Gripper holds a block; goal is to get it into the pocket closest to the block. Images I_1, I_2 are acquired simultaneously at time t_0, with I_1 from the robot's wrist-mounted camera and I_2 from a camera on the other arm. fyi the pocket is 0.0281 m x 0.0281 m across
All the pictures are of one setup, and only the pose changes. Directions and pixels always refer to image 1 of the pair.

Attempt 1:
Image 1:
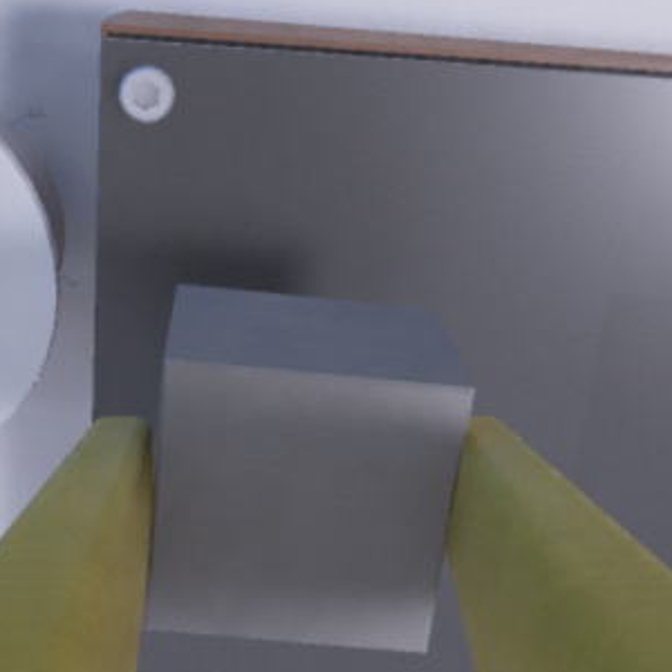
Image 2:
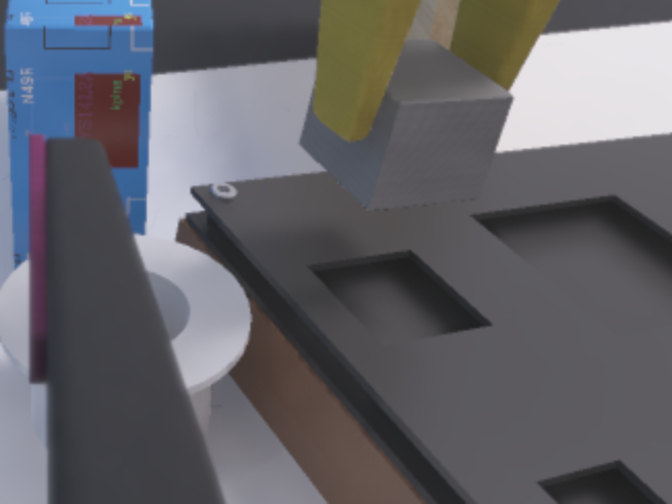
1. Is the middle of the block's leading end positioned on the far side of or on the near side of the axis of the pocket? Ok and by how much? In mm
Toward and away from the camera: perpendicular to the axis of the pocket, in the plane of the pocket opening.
13.7 mm to the near side
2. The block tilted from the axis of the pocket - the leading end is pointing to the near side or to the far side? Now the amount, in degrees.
0°
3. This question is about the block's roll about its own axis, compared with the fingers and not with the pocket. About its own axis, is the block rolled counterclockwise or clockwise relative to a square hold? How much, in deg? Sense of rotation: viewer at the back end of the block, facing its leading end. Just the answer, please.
6° clockwise
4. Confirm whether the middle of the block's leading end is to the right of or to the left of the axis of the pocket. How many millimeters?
2.2 mm right
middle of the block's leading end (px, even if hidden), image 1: (292, 416)
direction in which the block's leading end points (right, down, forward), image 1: [0.00, -0.39, 0.92]

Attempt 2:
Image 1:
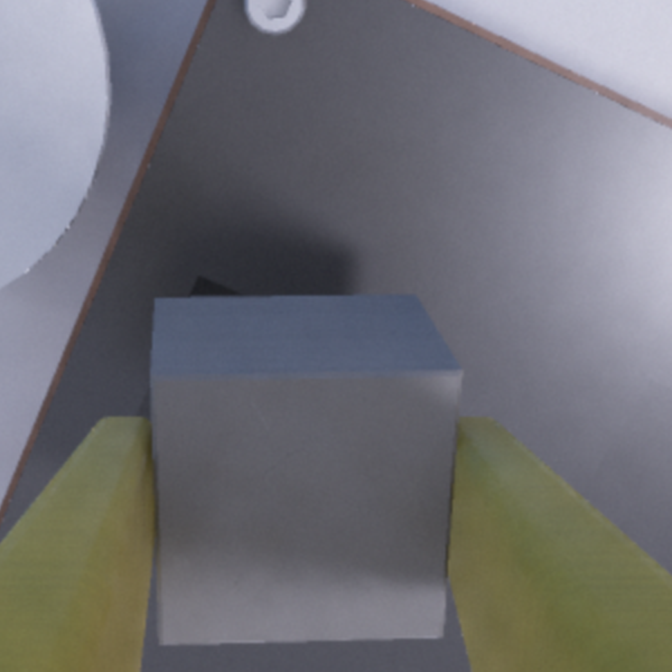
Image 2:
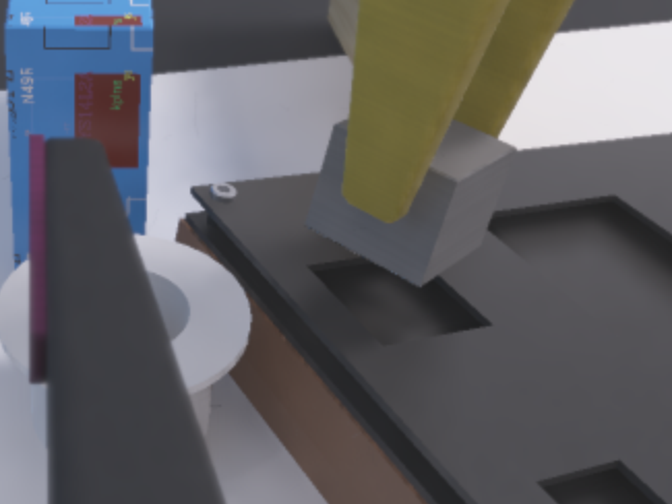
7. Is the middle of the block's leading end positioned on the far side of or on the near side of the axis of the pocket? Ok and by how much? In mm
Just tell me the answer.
5.6 mm to the near side
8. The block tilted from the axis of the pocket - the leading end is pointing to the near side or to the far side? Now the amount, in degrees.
0°
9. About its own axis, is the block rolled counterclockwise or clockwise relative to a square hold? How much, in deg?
0°
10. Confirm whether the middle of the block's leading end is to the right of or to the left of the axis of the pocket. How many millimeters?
2.7 mm right
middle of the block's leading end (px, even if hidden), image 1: (284, 415)
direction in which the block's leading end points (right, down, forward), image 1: [-0.05, -0.39, 0.92]

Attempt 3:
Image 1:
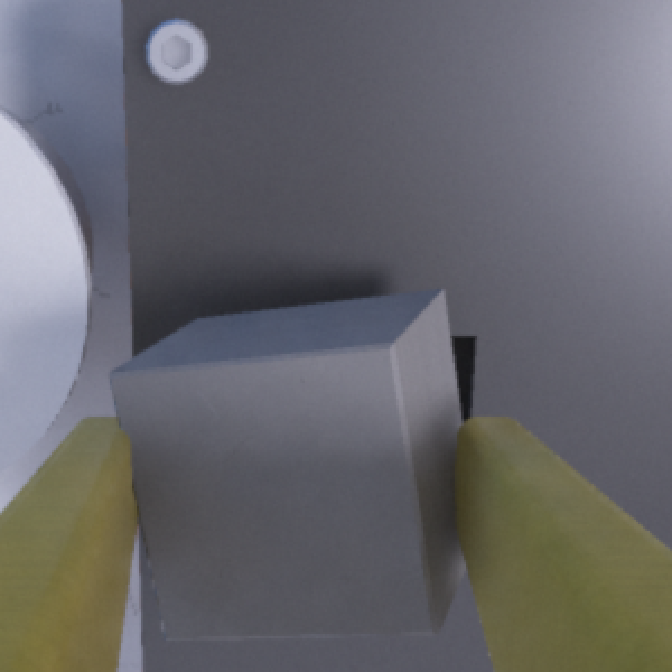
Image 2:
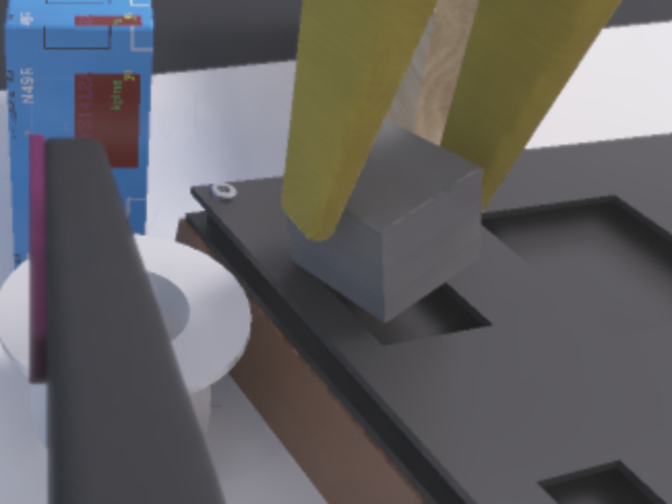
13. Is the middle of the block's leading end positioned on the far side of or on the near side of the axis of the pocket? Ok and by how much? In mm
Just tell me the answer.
5.6 mm to the near side
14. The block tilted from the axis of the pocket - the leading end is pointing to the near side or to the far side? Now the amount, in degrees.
5° to the far side
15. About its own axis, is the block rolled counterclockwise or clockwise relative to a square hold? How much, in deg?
11° counterclockwise
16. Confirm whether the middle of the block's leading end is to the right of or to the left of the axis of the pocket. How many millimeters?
0.1 mm left
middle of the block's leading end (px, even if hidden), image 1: (337, 426)
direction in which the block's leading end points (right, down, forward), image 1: [0.32, -0.31, 0.90]
